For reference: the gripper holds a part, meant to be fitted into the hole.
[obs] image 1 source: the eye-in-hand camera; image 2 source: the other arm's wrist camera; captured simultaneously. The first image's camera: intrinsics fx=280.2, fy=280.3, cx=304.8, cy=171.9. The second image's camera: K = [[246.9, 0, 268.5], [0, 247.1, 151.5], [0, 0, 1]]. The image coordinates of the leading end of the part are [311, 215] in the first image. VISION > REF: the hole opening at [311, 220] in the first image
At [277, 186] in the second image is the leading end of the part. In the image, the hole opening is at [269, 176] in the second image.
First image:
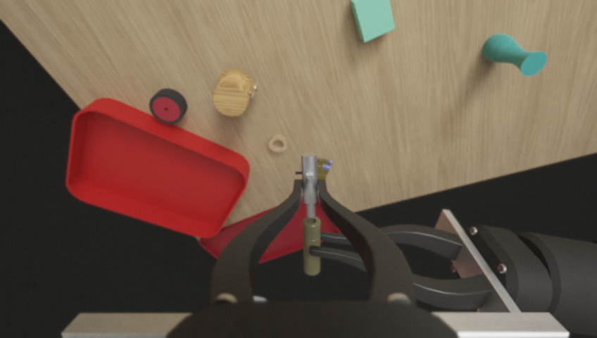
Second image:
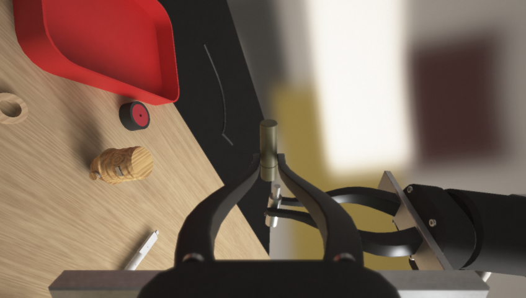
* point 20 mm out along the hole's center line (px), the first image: [311, 192]
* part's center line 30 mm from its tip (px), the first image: [309, 166]
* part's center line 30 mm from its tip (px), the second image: [272, 216]
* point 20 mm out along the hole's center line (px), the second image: [269, 199]
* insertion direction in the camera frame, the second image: [0.00, -0.86, -0.51]
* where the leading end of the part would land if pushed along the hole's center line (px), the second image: [277, 176]
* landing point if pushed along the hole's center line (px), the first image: [311, 226]
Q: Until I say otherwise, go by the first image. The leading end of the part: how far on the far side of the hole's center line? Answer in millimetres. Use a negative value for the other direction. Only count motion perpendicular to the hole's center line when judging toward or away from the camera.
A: -5.9
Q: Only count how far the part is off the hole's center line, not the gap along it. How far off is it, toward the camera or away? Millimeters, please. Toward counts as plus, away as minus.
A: +5.9 mm
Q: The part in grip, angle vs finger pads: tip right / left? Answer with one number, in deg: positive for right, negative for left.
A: 1
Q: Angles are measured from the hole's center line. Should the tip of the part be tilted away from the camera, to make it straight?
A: Yes
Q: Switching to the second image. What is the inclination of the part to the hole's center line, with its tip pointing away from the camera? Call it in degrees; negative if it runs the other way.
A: -2
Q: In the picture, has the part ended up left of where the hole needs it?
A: No
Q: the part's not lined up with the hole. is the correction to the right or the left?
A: to the left
